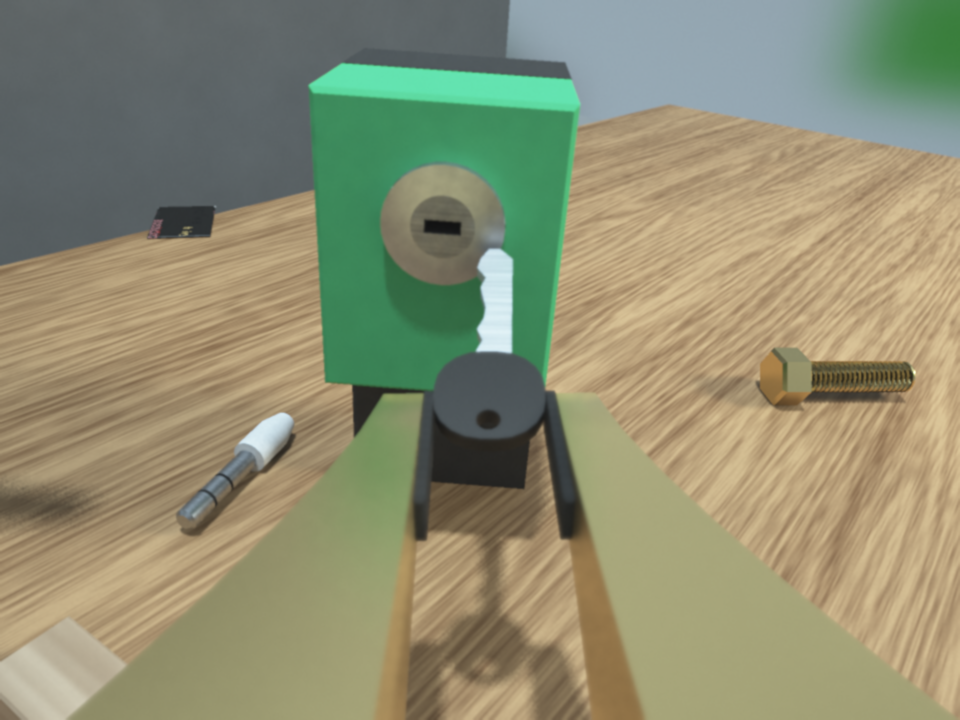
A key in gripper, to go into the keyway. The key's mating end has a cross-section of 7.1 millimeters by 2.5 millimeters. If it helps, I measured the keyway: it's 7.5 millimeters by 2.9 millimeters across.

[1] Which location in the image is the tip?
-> (494, 253)
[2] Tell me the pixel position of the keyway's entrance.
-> (442, 227)
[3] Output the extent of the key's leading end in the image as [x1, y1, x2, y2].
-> [489, 248, 500, 258]
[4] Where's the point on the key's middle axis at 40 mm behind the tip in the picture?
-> (488, 412)
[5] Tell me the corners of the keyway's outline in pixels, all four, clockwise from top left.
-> (423, 219), (461, 221), (460, 235), (423, 233)
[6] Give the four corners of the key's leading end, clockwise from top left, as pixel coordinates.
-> (489, 248), (500, 249), (500, 258), (489, 258)
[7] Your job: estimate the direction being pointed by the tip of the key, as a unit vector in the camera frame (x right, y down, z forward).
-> [0.04, -0.75, 0.66]
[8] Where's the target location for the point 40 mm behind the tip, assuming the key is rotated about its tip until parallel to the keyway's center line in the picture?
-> (486, 349)
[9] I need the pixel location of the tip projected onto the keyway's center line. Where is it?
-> (441, 230)
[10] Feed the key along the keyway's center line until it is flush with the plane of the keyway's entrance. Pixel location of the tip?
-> (495, 250)
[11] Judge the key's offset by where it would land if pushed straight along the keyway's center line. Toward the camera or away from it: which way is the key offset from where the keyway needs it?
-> Away
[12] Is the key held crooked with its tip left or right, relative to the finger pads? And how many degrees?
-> Right, 3°
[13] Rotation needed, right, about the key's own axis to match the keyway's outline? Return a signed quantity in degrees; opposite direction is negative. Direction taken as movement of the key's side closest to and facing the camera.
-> +3
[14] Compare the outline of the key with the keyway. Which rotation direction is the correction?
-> Clockwise
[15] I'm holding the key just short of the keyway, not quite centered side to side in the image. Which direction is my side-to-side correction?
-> Leftward.
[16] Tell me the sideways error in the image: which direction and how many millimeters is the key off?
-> Right, 11 mm
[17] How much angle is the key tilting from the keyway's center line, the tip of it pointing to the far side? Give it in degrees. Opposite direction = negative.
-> -19
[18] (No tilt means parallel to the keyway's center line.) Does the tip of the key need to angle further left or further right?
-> Further right
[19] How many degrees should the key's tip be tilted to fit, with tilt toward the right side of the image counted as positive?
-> 4°
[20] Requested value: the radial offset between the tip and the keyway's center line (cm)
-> 1.2 cm
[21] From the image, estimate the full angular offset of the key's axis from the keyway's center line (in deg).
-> 19°
